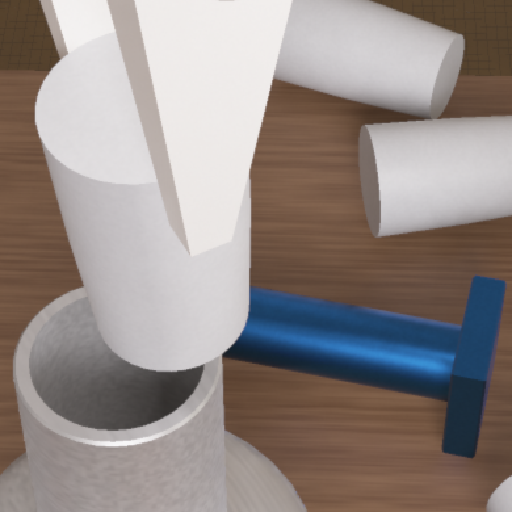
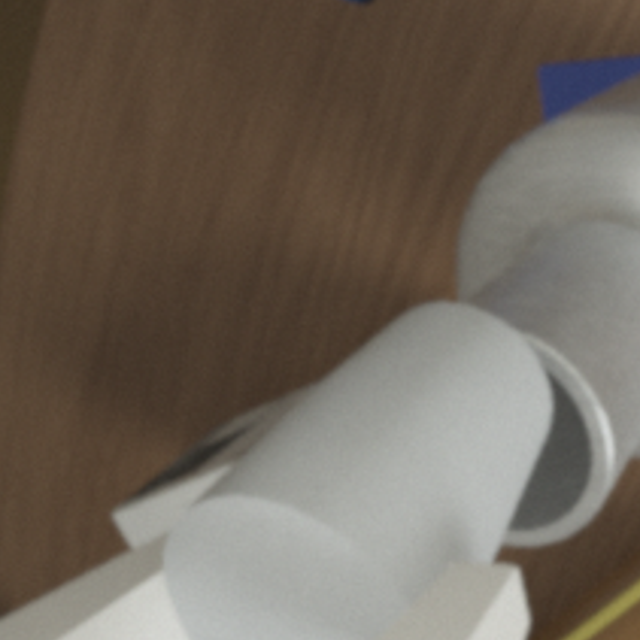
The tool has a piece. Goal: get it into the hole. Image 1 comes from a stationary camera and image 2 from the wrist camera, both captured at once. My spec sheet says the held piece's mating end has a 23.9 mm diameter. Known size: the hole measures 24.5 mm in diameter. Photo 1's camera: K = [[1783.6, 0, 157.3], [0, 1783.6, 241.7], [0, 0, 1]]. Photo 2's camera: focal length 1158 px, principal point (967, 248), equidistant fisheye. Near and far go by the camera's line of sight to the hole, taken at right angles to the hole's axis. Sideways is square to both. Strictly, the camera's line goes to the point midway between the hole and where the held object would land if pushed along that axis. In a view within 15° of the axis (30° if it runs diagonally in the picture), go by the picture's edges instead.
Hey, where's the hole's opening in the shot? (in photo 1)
(117, 358)
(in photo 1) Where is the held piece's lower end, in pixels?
(172, 307)
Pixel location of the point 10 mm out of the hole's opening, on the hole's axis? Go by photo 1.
(112, 312)
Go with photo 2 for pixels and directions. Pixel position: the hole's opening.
(494, 440)
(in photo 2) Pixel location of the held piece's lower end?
(461, 391)
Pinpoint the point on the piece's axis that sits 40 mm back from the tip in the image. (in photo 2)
(299, 617)
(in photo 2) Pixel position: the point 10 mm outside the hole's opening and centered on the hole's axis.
(461, 480)
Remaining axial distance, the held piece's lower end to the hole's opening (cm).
0.59 cm
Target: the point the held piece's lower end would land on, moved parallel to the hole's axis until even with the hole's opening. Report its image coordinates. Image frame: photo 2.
(482, 370)
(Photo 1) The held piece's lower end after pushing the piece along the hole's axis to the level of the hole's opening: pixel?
(173, 334)
